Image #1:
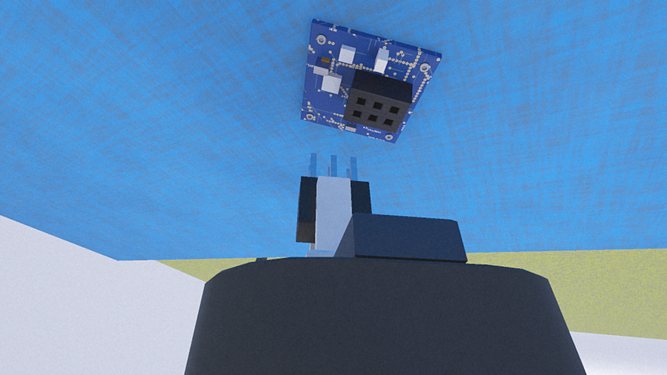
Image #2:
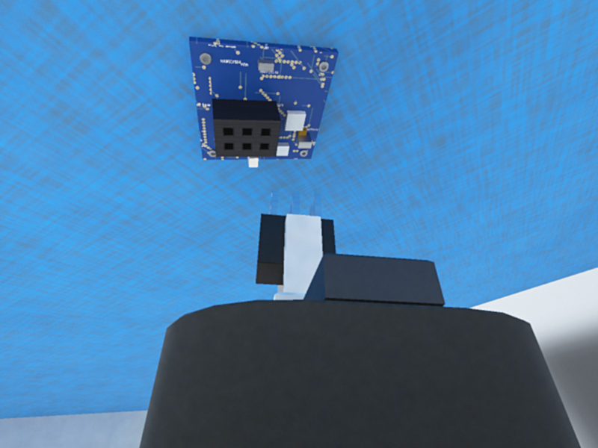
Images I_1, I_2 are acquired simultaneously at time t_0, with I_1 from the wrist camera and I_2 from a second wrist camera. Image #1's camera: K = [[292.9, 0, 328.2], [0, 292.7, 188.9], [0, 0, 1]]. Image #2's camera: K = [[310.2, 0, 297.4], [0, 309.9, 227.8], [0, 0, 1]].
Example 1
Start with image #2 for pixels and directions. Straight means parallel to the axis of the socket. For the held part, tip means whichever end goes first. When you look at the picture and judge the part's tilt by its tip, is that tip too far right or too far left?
The tip is too far right.

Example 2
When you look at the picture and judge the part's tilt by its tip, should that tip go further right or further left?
The tip should go further left.

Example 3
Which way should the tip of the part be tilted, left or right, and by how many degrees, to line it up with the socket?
Left, 11 degrees

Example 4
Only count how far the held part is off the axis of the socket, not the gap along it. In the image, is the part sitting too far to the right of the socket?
Yes

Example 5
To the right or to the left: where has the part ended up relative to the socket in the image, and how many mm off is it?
To the right, 14.5 mm

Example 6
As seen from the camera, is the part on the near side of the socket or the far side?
far

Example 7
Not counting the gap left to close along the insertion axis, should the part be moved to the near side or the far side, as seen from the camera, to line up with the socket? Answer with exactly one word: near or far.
near
